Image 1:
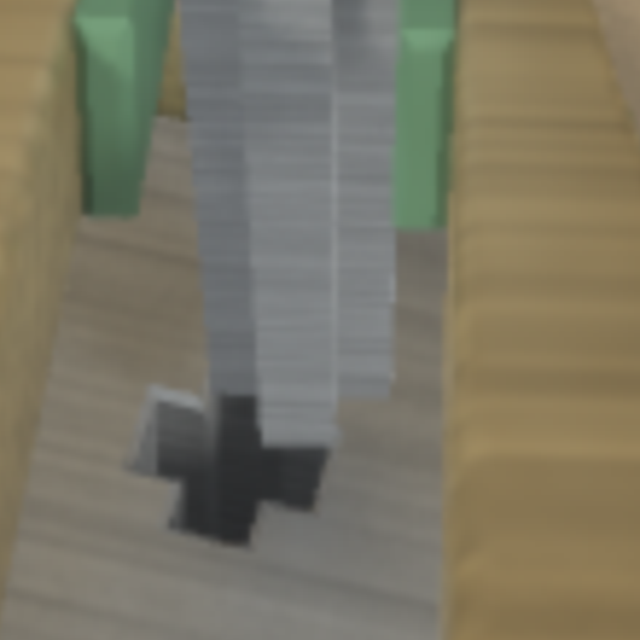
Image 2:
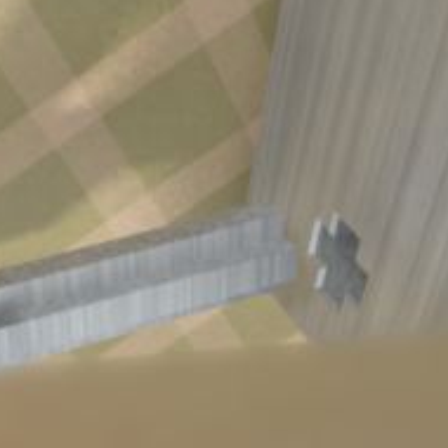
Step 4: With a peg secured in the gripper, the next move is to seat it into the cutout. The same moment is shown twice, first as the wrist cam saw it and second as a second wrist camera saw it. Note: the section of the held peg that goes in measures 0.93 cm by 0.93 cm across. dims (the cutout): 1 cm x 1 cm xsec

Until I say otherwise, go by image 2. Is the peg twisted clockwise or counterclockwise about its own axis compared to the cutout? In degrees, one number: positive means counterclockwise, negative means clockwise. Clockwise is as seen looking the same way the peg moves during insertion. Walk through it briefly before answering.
Across its tip, its midline runs from (271, 282) to (274, 206)
Matched to the cutout, that would run from (267, 278) to (278, 210)
So it's rolled about 11° counterclockwise
Answer: 11
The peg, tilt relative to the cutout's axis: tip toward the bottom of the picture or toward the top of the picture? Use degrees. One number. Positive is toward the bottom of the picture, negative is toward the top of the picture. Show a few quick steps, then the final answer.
Tip at (272, 245)
30 mm back along its center line: (15, 315)
If it were straight, that would be at (11, 302)
The difference has a component of 13.1 px toward the bottom of the picture
At about 9.79 px/mm, that's 13.1 / 9.79 = 1.3 mm
Its back end leans asin(1.3 / 30) = 2° that way, so its tip points toward the top of the picture
Answer: -2
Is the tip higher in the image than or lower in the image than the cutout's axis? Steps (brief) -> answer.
Tip at (272, 245), cutout at (336, 264)
Gap along the axis ≈ 7.6 mm
Pushed straight in, it lands at (333, 232)
Its miss has a component of 32.6 px toward the top of the picture
Scale that way ≈ 9.01 px/mm
Offset = 32.6 / 9.01 = 3.6 mm
Answer: higher
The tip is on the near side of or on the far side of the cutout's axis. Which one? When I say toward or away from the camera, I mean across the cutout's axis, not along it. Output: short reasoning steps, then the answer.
Image 2: tip at (272, 245), cutout at (336, 264)
Image 1: tip at (302, 364), cutout at (233, 450)
Let g be the gap along the axis, d the offset away from image 2's camera, and s the offset downward in image 2
s ≈ -3.6 mm
In image 2 it looks 6.1 mm out along the axis: 0.86 g + 0.51 d + 0.01 s = 6.1
In image 1 it looks 4.4 mm out along the axis: 0.47 g + 0.78 d - 0.41 s = 4.4
Solving: g = 7.6 mm, d = -0.9 mm
Answer: near side
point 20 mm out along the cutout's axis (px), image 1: (234, 253)
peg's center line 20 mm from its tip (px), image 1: (297, 158)
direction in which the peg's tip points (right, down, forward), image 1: [-0.05, 0.60, 0.80]
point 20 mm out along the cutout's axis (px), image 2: (172, 302)
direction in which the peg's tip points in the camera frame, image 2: [0.93, -0.26, 0.24]
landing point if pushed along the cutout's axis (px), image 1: (299, 434)
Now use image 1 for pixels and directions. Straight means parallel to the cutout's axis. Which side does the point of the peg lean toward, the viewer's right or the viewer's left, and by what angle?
The viewer's right, 2°
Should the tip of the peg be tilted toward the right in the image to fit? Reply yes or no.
no
